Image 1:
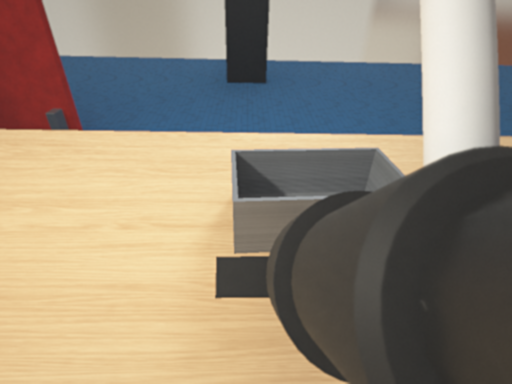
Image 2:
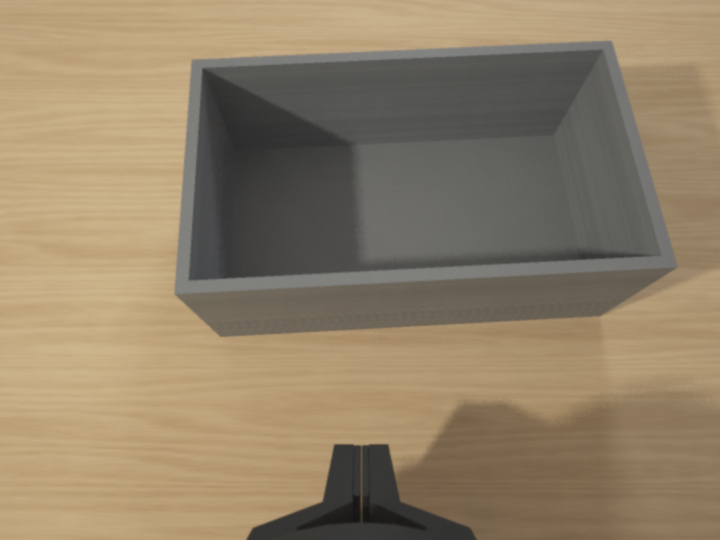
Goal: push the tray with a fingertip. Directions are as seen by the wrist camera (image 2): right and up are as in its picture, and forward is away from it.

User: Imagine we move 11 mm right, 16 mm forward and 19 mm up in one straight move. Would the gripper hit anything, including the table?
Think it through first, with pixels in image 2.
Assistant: Path of the gripper's tip: [361, 473] to [394, 397]
Height above the table: 34 mm to 26 mm
Nothing is in the way.
Answer: No.

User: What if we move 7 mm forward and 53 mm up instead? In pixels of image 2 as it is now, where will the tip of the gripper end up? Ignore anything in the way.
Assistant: [361, 296]

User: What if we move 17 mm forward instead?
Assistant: [361, 453]

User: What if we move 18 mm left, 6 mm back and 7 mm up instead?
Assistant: [299, 455]

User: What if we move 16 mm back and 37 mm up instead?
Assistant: [361, 360]

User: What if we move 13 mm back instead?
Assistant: [361, 492]
